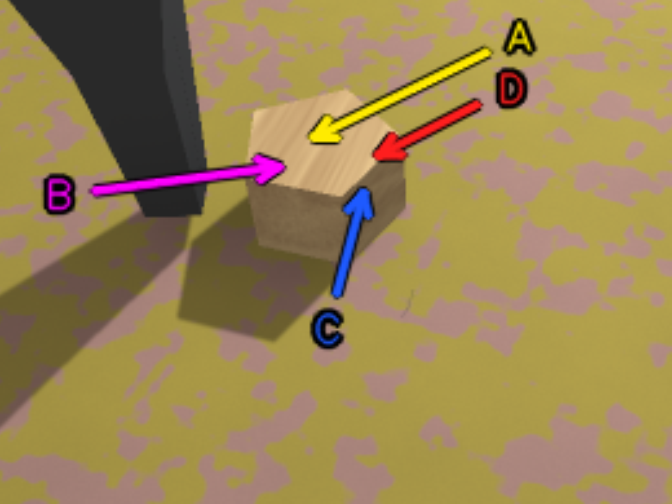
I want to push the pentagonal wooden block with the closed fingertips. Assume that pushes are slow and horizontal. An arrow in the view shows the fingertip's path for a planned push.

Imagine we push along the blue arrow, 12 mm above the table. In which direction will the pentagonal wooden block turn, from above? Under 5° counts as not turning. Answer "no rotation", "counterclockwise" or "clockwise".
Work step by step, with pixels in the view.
The push goes from (336, 293) to (363, 192).
In the view, it goes mostly up.
The center of mass is at (322, 176).
The push's line passes right of the center of mass.
Pushing up, right of the center of mass, turns it counterclockwise.
Answer: counterclockwise
